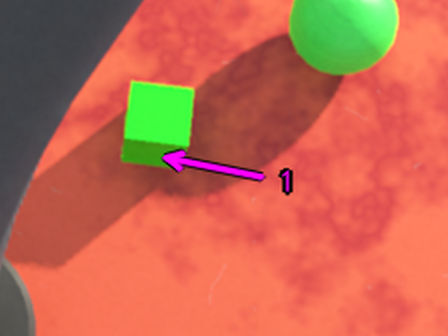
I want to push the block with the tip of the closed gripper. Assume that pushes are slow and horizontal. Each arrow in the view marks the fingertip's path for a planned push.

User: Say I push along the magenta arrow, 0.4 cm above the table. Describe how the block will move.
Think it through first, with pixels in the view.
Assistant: The push goes from (261, 176) to (166, 157).
In the view, it goes mostly left.
The center of mass is at (156, 125). Projected to the push's height, it's at (154, 134).
The push's line passes below the center of mass.
Pushing left, below the center of mass, turns it clockwise.
Answer: It slides, and turns clockwise by about 35° (seen from above).
